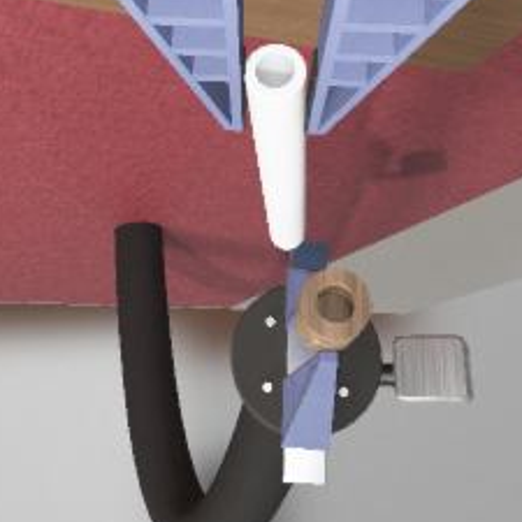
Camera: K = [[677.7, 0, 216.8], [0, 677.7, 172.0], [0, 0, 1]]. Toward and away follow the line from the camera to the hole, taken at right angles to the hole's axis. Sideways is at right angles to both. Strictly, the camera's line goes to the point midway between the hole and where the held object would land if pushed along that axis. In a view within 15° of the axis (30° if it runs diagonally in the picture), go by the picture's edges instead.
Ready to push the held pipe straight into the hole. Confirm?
No. Tilt the held pipe's back end 3° to the right and 3° away from the viewer, pivoting on its leading end. Shift the held pipe 23.5 mm to the right and 18.1 mm toward the viewer. Then slide it straight in.

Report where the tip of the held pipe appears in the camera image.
[287, 232]

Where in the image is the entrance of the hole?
[335, 303]

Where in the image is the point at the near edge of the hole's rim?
[330, 320]

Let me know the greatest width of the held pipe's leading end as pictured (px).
34

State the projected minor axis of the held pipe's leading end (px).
33

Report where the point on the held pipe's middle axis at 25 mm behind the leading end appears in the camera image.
[285, 212]

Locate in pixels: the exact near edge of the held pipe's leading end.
[282, 248]

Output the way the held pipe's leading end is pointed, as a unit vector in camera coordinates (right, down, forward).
[0.12, 0.35, 0.93]

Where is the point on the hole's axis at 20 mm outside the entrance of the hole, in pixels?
[343, 290]

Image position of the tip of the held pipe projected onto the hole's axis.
[336, 302]

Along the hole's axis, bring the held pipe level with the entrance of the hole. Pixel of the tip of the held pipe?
[287, 233]

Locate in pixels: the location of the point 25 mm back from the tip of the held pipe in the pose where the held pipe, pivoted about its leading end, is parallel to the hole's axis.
[291, 209]

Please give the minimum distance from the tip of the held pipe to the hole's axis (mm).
29.7
